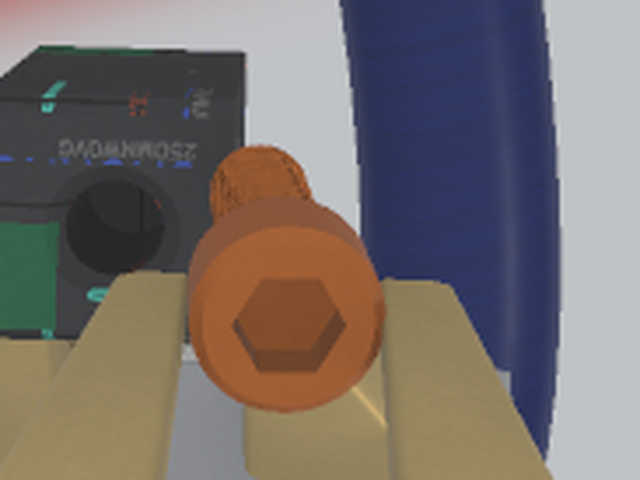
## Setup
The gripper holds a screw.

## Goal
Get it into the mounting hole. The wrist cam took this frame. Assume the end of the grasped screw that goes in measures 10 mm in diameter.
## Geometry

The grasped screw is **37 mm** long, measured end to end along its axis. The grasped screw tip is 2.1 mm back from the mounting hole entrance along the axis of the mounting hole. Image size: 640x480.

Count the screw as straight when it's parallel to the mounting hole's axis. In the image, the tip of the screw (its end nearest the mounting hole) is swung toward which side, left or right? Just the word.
left
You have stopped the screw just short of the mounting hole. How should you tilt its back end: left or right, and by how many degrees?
Left, 5°
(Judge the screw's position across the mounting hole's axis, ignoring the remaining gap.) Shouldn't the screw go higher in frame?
No
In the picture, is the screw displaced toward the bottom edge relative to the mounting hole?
No
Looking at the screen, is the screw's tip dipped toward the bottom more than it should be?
No
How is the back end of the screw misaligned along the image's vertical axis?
Tilted down
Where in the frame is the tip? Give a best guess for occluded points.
(258, 189)
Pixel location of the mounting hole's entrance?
(112, 232)
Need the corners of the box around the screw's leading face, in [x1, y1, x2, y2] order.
[211, 144, 305, 234]
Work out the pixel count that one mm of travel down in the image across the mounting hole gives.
9.5
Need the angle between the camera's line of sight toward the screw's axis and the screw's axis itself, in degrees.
17
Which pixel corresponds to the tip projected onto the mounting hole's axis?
(109, 237)
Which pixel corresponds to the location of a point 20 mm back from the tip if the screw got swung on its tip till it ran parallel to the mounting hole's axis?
(252, 240)
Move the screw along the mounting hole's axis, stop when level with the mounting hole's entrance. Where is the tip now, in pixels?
(258, 185)
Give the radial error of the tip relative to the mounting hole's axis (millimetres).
16
